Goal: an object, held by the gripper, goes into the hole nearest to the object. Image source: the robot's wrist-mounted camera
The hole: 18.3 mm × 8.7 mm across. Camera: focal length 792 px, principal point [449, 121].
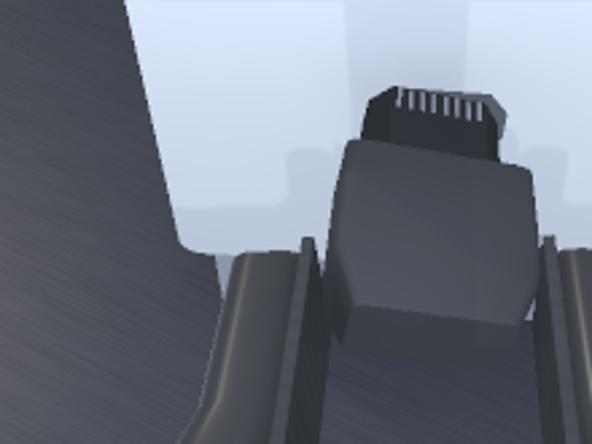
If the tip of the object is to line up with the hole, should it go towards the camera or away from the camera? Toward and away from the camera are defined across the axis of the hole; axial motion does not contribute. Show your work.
Tip at [432, 115], hole at [442, 113]
Gap along the axis ≈ 2.9 mm
Pushed straight in, it lands at [432, 100]
Its miss has a component of 12.8 px towards the camera
Scale that way ≈ 5.22 px/mm
Offset = 12.8 / 5.22 = 2.5 mm
Answer: Away

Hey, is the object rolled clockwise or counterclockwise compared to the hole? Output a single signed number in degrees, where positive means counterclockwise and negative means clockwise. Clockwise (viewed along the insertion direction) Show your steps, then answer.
Across its tip, its midline runs from [367, 103] to [495, 126]
Matched to the hole, that would run from [366, 110] to [497, 119]
So it's rolled about 9° clockwise
Answer: -9

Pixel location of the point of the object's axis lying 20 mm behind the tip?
[430, 233]

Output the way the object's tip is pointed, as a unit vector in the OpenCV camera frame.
[0.00, -0.70, 0.71]

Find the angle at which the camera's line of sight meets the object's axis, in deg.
44
